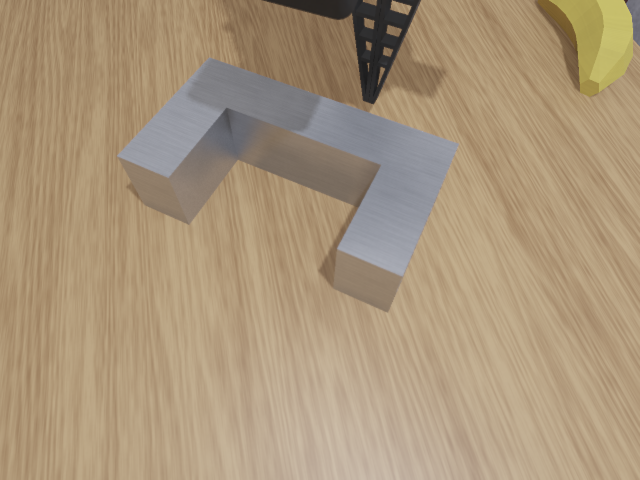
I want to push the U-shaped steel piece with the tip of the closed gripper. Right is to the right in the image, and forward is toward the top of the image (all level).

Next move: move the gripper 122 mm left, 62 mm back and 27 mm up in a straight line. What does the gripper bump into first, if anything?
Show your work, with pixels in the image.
Path of the gripper's tip: [370, 99] to [82, 152]
Height above the table: 9 mm to 36 mm
After 42 mm, a finger hits the U-shaped steel piece at [295, 87].
Answer: The U-shaped steel piece
